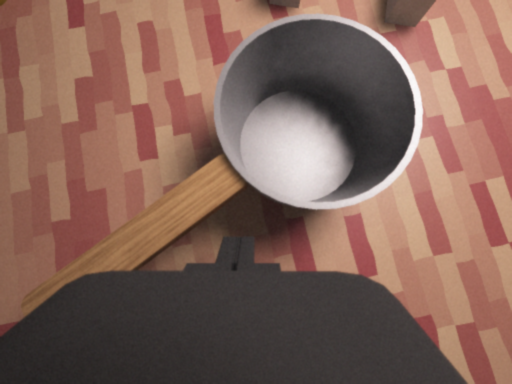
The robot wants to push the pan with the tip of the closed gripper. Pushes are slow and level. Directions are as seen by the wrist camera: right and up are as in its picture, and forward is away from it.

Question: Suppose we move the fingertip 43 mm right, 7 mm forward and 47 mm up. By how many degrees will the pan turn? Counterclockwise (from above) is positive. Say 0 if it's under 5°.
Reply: 23
